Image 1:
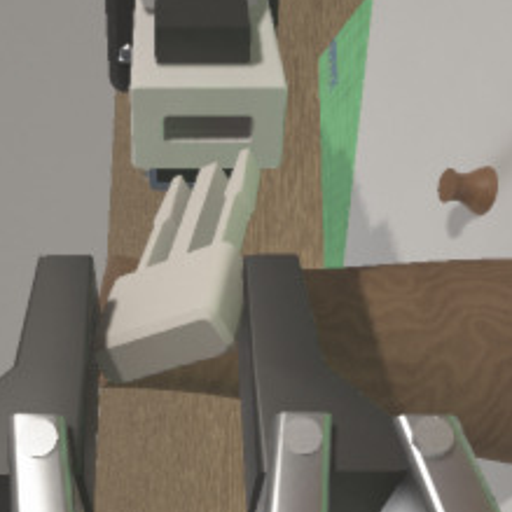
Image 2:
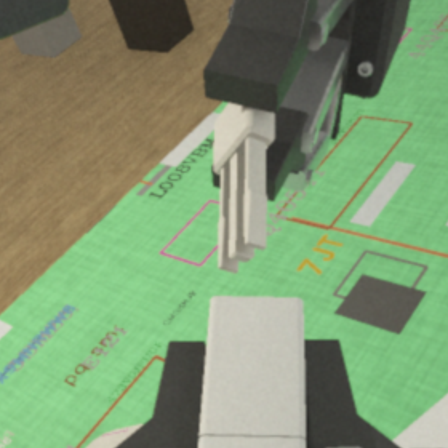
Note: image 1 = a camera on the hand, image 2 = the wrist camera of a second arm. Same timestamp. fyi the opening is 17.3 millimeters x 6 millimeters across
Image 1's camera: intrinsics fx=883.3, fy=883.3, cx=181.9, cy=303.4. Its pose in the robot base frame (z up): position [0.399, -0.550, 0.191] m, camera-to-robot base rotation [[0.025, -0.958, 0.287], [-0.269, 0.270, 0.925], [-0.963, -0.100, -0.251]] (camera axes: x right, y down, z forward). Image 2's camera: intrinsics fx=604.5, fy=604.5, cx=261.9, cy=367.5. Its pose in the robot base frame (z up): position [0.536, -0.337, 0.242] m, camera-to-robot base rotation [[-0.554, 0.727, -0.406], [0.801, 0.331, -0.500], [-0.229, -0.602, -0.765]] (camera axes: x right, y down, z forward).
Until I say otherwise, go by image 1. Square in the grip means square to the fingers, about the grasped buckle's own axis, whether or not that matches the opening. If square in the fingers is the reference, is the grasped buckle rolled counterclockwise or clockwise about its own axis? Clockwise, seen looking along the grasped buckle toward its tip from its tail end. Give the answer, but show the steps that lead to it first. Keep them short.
Across its tip, its midline runs from (180, 189) to (255, 160)
Square in the fingers, that would run from (174, 170) to (259, 180)
So it's rolled about 30° counterclockwise
=> counterclockwise
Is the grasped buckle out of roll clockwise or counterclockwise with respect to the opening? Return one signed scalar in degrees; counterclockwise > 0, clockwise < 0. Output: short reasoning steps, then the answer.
Across its tip, its midline runs from (180, 189) to (255, 160)
Matched to the opening, that would run from (174, 170) to (259, 180)
So it's rolled about 31° counterclockwise
=> 31
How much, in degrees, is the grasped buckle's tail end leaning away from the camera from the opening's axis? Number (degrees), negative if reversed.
-2
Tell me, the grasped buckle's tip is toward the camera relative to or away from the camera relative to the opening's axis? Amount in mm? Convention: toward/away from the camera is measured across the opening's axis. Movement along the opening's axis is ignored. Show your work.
Image 1: tip at (216, 175), opening at (208, 129)
Image 2: tip at (241, 258), opening at (257, 338)
Let g be the gap along the axis, d the offset away from image 1's camera, and s the offset to the right in image 1
s ≈ 0.9 mm
In image 1 it looks 7.7 mm out along the axis: 0.5 g + 0.87 d = 7.7
In image 2 it looks 18.6 mm out along the axis: 0.83 g - 0.04 d - 0.56 s = 18.6
Solving: g = 22.8 mm, d = -4.3 mm
=> 4.3 mm toward
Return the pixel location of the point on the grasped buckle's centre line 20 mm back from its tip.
(194, 243)
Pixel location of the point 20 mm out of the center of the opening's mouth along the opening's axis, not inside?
(212, 187)
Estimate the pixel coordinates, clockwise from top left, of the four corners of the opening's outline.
(162, 115), (254, 115), (252, 142), (163, 143)
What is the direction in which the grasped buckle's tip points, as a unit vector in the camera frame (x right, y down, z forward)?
[0.20, -0.62, 0.76]
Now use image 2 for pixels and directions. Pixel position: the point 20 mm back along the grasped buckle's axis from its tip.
(242, 186)
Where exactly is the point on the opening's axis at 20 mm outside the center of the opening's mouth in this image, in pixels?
(259, 267)
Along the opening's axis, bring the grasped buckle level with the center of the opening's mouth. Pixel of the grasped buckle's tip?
(237, 339)
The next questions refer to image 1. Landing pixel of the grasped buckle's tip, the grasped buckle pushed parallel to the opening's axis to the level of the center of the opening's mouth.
(211, 109)
